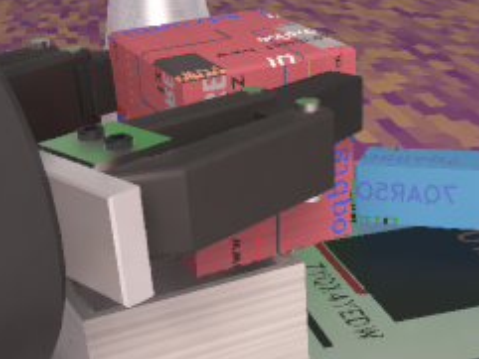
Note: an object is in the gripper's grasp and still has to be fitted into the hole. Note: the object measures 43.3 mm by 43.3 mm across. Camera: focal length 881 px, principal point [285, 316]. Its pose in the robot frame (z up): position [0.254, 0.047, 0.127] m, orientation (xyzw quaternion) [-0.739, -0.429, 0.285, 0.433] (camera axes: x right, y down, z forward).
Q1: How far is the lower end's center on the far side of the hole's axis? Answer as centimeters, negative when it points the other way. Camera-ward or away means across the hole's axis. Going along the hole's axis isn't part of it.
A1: 0.3
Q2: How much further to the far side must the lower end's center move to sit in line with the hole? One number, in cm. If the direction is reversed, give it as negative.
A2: -0.3
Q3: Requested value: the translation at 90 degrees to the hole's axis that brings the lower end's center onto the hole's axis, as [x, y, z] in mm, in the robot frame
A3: [-4.5, -21.1, 0.0]
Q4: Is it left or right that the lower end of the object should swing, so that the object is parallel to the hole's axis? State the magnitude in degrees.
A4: Right, 1°
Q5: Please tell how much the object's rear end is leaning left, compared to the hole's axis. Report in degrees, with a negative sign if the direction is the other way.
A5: -1
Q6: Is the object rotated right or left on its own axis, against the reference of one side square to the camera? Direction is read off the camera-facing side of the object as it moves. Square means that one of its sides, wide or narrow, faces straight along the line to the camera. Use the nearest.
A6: Right
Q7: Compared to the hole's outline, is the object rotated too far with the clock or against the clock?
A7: against
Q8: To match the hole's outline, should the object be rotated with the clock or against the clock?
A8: with
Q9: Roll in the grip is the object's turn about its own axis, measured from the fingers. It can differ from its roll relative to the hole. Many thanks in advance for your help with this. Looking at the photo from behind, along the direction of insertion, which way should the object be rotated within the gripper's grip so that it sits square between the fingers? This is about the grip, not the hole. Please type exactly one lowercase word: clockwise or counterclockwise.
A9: counterclockwise
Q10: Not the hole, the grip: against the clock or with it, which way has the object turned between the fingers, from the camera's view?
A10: with
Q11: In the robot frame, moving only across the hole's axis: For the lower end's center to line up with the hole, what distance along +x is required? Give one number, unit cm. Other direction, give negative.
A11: -0.4
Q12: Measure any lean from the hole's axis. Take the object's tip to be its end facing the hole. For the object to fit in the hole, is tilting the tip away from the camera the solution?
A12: No
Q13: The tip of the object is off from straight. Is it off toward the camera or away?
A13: away
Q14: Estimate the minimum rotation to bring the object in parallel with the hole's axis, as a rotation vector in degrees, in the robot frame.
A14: [-1, -6, 0]
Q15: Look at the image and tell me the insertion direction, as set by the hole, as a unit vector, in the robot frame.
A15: [0.00, 0.00, -1.00]
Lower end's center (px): [236, 223]
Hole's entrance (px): [157, 251]
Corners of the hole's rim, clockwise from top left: [42, 242], [205, 205], [281, 260], [95, 309]
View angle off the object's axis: 63°
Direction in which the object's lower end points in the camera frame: [0.01, 0.84, 0.54]
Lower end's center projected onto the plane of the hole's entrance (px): [237, 238]
